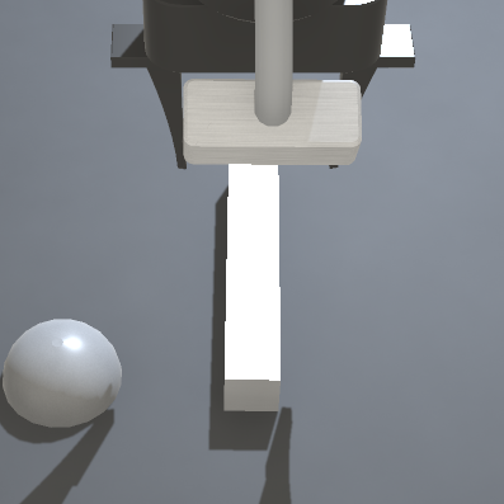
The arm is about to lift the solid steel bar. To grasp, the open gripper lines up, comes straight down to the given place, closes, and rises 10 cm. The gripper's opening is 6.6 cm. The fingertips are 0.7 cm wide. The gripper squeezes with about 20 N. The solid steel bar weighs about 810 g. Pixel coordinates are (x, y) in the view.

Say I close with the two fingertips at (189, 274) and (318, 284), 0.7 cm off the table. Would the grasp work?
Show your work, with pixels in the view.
Way in: clear.
The fingers overlap it by 1.9 cm from their tips.
Width at the pads: 2.6 cm
Once gripped, the pads press on it head-on.
Weight: about 810 g
Center of mass: (252, 274), 0.1 cm horizontally from the middle of where it's gripped
The pads can hold that.
Answer: Yes
